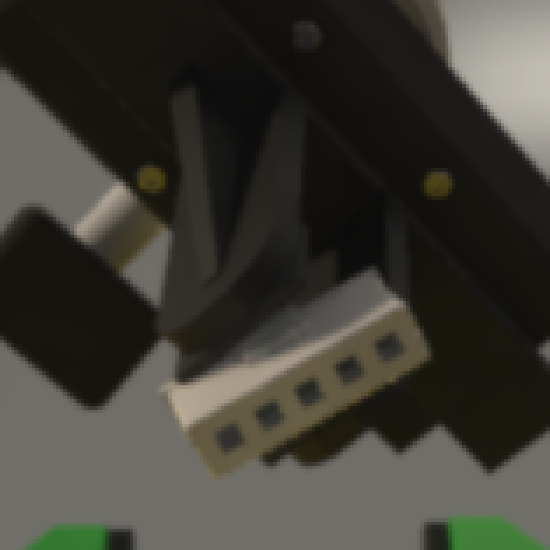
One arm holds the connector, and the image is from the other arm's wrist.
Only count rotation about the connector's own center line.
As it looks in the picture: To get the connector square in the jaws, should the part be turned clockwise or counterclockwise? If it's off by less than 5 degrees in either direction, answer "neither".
Counterclockwise
